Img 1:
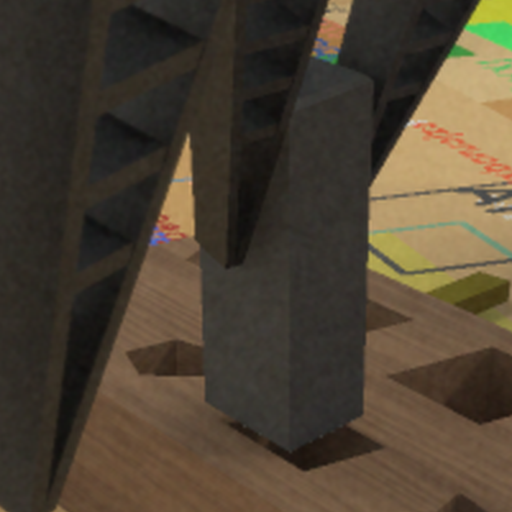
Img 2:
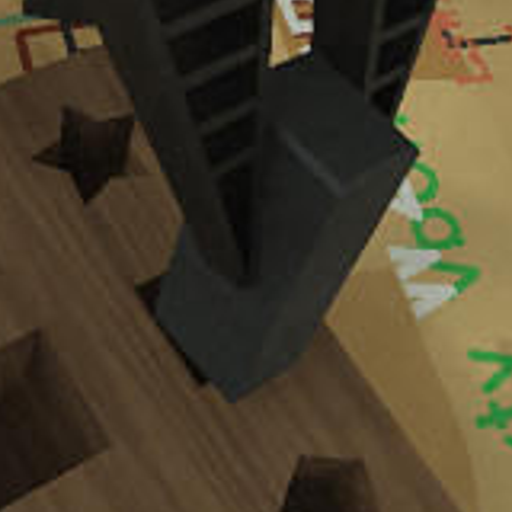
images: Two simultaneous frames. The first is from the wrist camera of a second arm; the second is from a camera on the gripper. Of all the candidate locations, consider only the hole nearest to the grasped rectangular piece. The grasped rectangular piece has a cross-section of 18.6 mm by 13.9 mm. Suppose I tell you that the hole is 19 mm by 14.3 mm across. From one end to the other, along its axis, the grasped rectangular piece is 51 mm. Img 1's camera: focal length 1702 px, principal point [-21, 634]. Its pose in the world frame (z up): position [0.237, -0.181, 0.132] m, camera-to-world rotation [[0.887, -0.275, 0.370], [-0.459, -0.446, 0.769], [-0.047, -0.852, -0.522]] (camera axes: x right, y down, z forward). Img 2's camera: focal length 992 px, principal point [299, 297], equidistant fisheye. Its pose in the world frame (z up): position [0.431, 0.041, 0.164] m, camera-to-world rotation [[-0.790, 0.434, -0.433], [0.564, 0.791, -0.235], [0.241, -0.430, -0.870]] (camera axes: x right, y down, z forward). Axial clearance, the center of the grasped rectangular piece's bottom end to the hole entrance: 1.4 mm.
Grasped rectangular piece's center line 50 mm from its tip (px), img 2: [325, 118]
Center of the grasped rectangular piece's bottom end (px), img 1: [282, 413]
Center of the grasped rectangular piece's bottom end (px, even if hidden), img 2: [224, 340]
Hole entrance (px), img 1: [304, 435]
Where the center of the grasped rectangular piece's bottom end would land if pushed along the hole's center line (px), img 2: [223, 344]

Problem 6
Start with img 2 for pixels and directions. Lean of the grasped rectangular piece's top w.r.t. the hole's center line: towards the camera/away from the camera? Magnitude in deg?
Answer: Away, 7.8 deg
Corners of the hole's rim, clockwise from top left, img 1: [225, 424], [305, 402], [386, 447], [303, 472]
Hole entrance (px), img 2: [204, 316]
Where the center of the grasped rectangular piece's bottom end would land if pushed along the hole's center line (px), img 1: [282, 422]

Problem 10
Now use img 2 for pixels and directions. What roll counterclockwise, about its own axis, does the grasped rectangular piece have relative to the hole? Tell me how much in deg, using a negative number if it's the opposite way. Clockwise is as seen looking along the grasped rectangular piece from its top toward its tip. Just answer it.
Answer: 5.5
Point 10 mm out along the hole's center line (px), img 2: [215, 287]

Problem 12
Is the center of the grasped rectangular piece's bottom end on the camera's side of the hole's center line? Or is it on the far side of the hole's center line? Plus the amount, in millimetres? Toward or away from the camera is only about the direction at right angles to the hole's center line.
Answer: Camera's side, 3.2 mm

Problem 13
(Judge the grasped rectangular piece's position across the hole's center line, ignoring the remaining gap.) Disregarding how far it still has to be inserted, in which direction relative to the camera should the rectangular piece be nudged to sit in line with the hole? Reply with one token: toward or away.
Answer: away
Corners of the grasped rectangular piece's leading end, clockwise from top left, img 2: [160, 319], [219, 283], [288, 361], [230, 401]
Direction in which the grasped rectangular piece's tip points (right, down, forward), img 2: [-0.29, 0.54, 0.79]

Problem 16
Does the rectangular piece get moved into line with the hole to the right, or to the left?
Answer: left

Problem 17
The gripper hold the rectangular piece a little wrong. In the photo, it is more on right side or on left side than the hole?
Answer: Right side
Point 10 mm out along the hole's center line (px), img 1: [308, 371]
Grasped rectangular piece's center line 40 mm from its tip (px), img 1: [282, 153]

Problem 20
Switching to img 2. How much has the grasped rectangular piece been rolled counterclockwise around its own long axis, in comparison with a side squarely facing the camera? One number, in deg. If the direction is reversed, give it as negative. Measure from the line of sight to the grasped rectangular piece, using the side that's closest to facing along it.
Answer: -28.7

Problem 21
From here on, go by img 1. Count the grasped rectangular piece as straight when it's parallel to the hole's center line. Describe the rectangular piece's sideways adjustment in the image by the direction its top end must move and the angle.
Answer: Right, 2.5°

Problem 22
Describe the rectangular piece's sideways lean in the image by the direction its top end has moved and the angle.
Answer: Left, 2.5°
